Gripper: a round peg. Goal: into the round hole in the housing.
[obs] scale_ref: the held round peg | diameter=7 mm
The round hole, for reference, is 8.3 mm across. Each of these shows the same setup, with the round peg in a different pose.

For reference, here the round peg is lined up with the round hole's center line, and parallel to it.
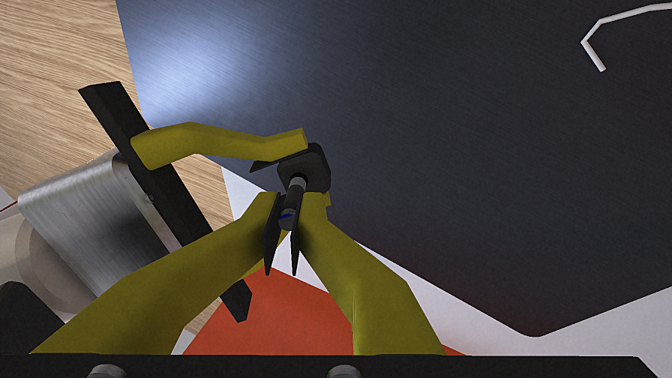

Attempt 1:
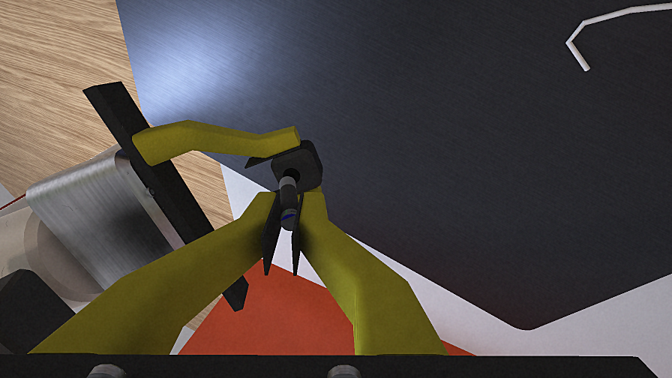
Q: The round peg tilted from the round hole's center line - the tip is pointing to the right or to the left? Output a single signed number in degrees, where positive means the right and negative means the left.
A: -9.4
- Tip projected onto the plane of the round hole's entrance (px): [290, 172]
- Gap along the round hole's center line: 12 mm
